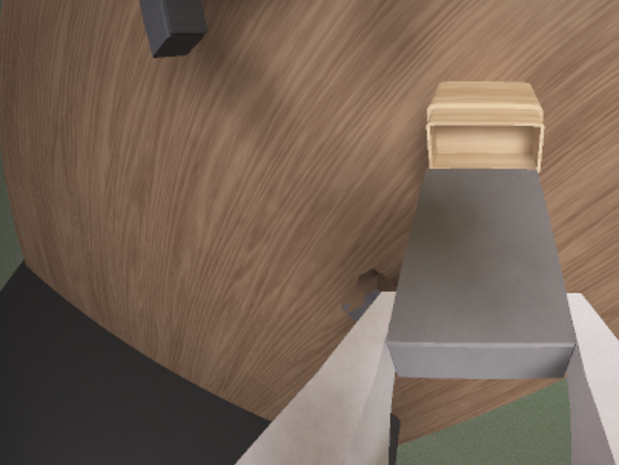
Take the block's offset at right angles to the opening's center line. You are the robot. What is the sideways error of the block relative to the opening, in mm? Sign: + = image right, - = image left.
-1.4 mm
